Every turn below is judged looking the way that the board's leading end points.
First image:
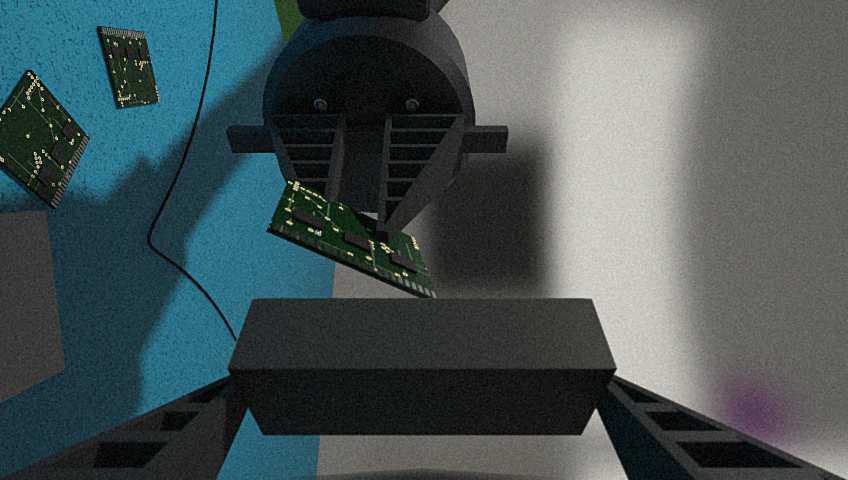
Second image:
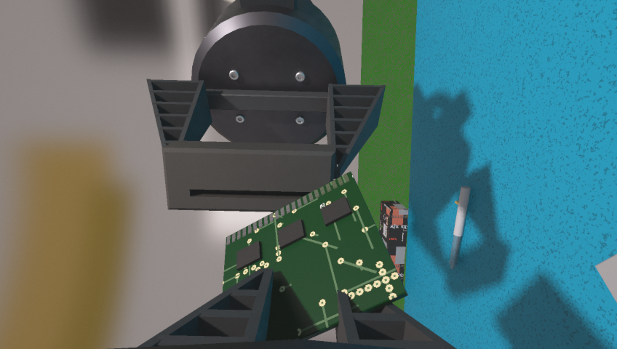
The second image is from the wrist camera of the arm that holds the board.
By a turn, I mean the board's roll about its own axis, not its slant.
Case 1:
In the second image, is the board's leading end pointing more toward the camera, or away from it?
Away
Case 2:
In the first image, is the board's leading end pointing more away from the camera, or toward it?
Toward
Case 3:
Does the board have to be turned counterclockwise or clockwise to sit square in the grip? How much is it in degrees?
Clockwise, 30°
